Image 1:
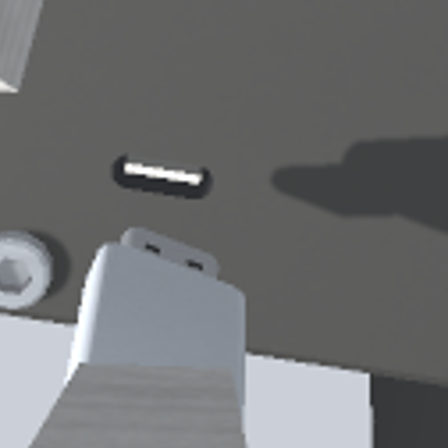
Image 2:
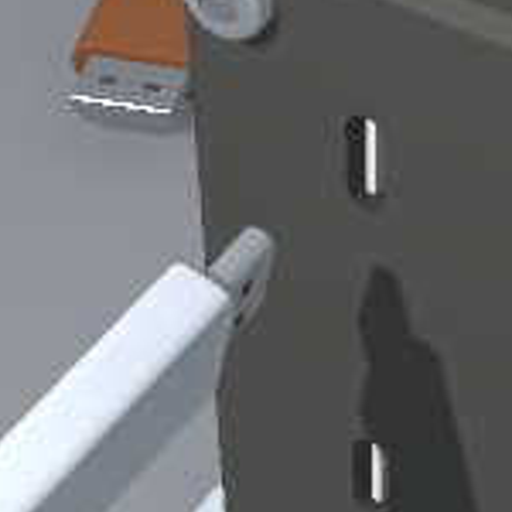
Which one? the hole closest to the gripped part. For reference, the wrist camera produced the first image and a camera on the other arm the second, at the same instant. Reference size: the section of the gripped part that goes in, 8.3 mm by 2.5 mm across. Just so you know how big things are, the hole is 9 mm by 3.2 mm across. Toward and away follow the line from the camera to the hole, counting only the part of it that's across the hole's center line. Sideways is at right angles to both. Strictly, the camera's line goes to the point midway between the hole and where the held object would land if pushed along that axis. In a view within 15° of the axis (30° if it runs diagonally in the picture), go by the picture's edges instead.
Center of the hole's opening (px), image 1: [162, 177]
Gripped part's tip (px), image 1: [169, 252]
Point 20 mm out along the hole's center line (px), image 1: [149, 277]
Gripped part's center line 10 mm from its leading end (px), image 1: [164, 308]
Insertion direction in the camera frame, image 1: [0.00, -0.24, 0.97]
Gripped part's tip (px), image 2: [255, 265]
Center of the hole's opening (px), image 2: [365, 164]
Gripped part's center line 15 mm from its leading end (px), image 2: [127, 400]
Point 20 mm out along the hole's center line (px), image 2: [202, 337]
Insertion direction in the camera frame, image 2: [0.57, -0.62, 0.54]
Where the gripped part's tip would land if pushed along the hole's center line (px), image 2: [344, 171]
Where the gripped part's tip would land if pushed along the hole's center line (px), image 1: [175, 198]

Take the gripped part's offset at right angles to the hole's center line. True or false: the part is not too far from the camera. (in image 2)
False

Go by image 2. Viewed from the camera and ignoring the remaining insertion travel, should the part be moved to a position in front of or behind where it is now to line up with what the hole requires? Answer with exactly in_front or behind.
in_front

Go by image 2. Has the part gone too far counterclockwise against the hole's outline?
No

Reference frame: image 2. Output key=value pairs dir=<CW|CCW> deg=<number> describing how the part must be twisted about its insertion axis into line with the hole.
dir=CCW deg=13

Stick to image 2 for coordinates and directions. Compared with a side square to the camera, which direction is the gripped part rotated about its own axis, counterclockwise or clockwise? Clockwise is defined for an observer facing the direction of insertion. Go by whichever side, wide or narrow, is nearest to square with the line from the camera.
Counterclockwise

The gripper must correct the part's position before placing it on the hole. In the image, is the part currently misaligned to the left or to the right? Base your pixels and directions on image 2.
To the left

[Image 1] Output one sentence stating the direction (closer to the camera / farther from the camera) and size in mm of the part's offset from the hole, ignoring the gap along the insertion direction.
The part is 1.8 mm farther from the camera.

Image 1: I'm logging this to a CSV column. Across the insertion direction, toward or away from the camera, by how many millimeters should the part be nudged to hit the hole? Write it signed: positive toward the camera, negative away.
1.8
